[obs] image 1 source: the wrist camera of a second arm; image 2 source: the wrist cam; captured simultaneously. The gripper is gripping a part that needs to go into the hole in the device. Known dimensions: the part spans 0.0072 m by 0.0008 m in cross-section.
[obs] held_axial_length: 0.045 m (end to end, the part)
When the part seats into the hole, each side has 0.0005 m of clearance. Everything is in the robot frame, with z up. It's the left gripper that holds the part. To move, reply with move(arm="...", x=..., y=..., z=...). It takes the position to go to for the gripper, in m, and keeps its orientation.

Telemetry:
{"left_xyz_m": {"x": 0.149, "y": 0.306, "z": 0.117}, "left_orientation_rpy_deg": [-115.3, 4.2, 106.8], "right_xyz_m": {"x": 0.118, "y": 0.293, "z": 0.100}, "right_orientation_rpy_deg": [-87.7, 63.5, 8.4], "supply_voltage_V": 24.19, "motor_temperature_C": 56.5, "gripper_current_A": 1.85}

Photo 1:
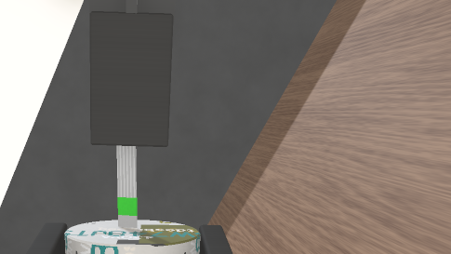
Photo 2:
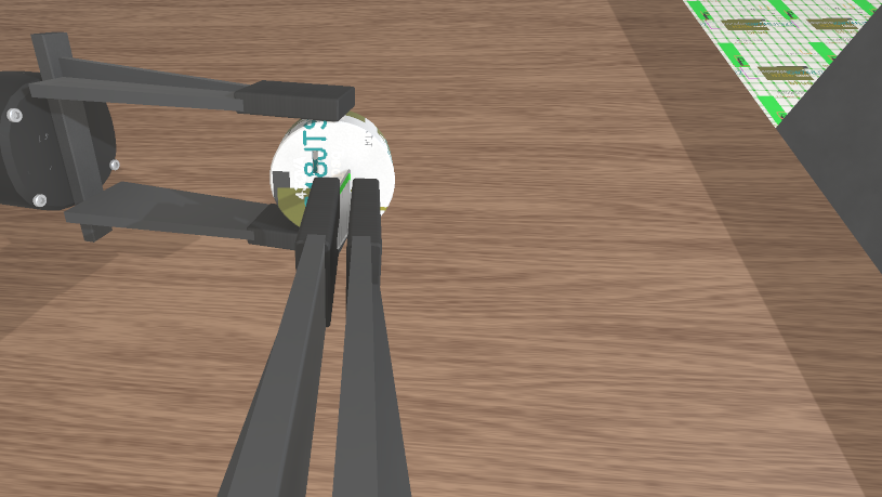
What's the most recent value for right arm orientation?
[-87.7, 63.5, 8.4]
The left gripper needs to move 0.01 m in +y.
move(arm="left", x=0.149, y=0.316, z=0.117)
